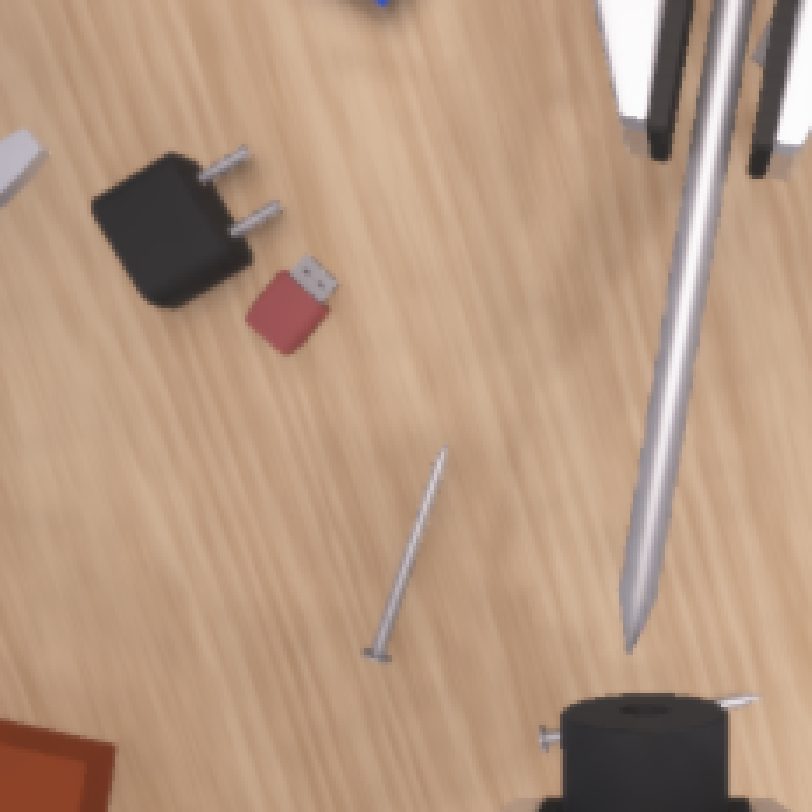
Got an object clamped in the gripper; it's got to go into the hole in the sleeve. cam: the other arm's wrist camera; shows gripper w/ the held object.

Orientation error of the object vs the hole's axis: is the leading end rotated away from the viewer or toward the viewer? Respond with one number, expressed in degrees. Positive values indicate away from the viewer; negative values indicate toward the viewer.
-1

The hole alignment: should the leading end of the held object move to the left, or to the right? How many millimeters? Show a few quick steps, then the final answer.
Leading end at (628, 653), hole at (645, 709)
Gap along the axis ≈ 5.4 mm
Pushed straight in, it lands at (629, 698)
Its miss has a component of 16.1 px to the left
Scale that way ≈ 8.66 px/mm
Offset = 16.1 / 8.66 = 1.9 mm
Answer: Right, 1.9 mm

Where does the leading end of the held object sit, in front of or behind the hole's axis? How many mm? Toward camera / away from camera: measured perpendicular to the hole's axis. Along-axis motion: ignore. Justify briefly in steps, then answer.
Leading end at (628, 653), hole at (645, 709)
Gap along the axis ≈ 5.4 mm
Pushed straight in, it lands at (629, 698)
Its miss has a component of 11.2 px away from the viewer
Scale that way ≈ 1.89 px/mm
Offset = 11.2 / 1.89 = 5.9 mm
Answer: Behind, 5.9 mm
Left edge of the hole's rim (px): (619, 709)
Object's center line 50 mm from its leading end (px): (697, 225)
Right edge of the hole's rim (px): (670, 709)
